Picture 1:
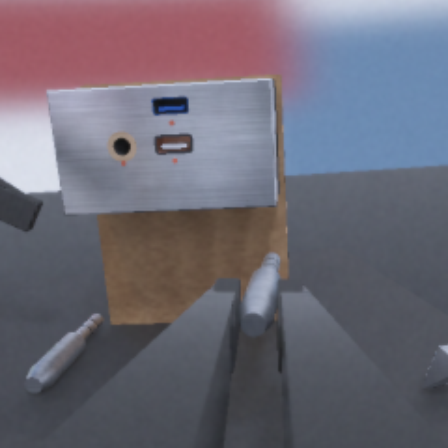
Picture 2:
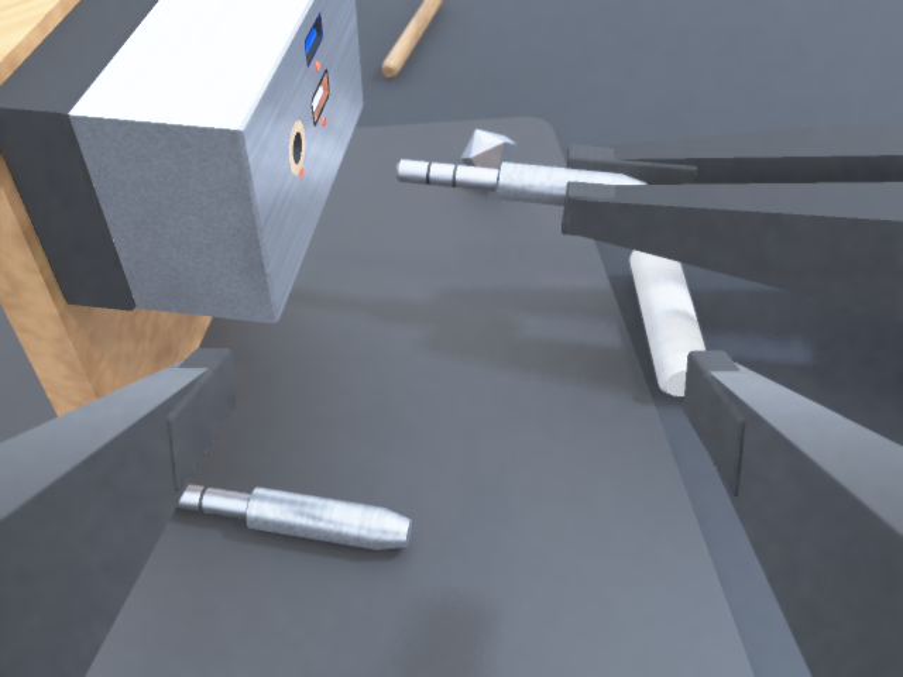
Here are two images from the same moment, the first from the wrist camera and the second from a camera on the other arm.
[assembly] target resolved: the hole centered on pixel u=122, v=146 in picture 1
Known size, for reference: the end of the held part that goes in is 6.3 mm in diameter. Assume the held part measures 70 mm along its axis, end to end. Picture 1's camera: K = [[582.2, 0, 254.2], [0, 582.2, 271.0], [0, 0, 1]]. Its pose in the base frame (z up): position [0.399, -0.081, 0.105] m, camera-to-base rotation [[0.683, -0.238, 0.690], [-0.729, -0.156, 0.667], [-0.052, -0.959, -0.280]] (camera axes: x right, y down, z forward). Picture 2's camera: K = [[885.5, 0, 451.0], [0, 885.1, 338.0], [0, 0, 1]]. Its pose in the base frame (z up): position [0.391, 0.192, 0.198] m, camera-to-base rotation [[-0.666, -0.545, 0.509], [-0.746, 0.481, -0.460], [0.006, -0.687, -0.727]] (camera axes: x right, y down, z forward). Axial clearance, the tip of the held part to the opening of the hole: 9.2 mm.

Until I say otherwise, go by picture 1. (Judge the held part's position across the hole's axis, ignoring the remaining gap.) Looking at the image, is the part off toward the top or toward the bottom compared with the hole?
It's off toward the bottom of the image.
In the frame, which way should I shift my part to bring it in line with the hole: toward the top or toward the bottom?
top
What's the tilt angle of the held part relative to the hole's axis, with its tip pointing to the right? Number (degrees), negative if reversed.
3
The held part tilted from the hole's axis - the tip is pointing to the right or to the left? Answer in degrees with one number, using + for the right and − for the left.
3
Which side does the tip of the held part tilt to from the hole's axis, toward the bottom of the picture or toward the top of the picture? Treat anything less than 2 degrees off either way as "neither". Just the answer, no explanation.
neither
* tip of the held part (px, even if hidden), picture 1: (272, 260)
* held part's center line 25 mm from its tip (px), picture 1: (267, 278)
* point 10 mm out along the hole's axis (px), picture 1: (114, 148)
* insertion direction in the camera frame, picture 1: [0.05, -0.28, 0.96]
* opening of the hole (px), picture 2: (297, 148)
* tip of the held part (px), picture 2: (397, 170)
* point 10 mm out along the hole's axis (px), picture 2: (344, 152)
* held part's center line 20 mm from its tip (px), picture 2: (466, 177)
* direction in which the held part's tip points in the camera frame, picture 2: [-0.98, -0.13, 0.14]
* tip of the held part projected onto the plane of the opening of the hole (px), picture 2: (366, 167)
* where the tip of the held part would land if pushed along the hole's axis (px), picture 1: (272, 254)
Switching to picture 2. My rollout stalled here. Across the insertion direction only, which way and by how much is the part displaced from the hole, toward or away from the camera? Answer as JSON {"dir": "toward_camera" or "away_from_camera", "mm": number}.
{"dir": "away_from_camera", "mm": 71.3}
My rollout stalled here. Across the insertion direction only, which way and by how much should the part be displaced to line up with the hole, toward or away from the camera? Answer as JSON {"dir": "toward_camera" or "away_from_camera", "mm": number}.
{"dir": "toward_camera", "mm": 71.3}
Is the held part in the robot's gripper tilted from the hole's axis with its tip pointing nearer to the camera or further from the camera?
further
